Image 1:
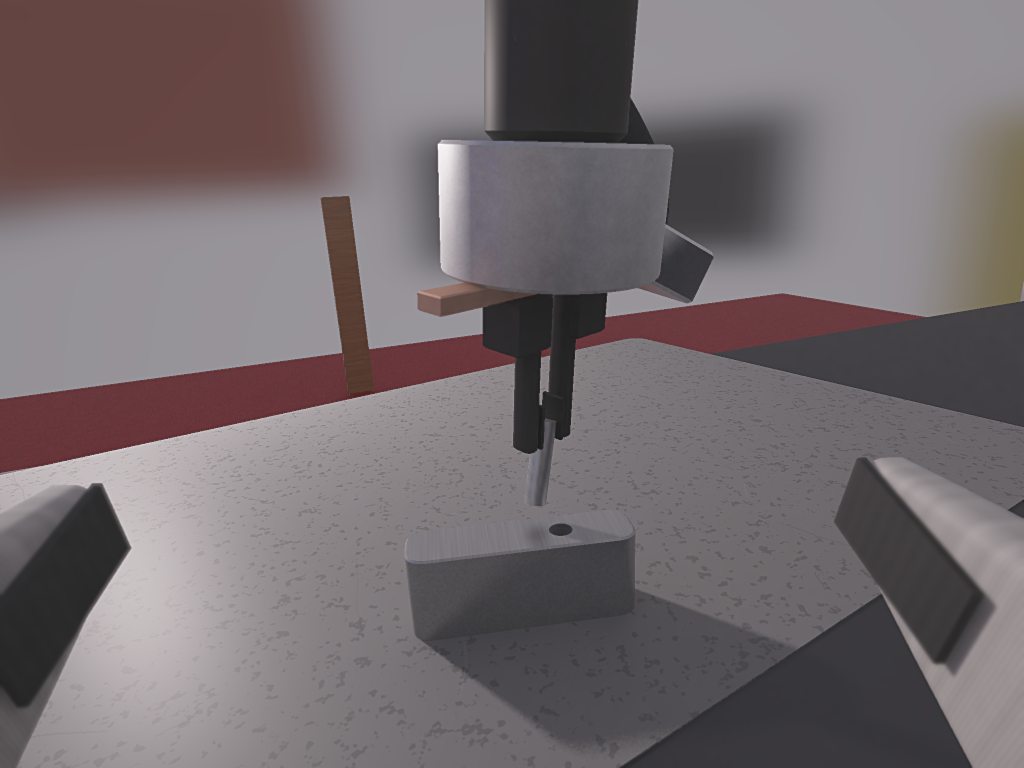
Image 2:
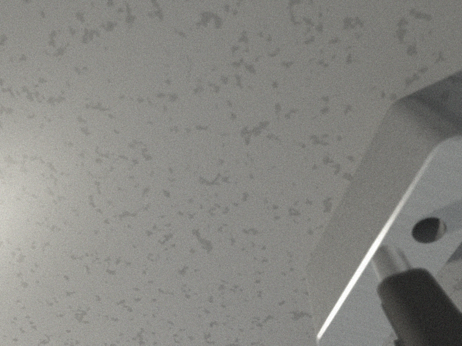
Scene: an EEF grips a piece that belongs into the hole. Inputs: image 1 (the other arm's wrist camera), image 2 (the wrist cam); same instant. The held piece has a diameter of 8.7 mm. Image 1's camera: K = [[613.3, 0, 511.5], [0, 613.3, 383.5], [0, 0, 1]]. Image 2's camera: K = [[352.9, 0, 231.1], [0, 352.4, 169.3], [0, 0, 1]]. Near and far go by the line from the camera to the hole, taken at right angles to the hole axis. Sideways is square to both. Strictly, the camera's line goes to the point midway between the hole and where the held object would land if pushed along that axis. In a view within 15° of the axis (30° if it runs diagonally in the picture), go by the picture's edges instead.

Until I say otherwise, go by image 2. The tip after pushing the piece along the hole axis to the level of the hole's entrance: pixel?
(380, 242)

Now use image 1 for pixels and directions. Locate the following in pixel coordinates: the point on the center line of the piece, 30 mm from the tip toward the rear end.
(544, 426)

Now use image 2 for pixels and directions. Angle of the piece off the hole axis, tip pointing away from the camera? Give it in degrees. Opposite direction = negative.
15

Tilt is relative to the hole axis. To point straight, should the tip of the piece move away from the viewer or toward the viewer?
toward

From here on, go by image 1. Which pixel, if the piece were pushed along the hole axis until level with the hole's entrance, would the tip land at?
(535, 518)

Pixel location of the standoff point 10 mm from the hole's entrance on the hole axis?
(559, 505)

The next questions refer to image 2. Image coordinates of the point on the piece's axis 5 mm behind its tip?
(393, 269)

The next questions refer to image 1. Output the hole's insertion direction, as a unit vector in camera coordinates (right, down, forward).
[0.06, 0.95, 0.30]

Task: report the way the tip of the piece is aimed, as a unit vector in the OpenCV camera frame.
[-0.12, 0.99, 0.09]

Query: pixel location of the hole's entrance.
(560, 529)

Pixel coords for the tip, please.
(535, 502)

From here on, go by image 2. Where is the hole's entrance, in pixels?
(428, 230)

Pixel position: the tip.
(388, 259)

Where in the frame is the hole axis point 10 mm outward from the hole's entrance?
(446, 255)

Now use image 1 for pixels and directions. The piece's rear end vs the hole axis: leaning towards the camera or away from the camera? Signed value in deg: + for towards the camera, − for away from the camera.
-12

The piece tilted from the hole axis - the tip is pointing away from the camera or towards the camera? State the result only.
towards

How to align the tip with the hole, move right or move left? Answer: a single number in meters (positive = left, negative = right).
-0.009

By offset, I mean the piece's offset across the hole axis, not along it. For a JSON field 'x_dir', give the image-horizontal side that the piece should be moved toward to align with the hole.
right
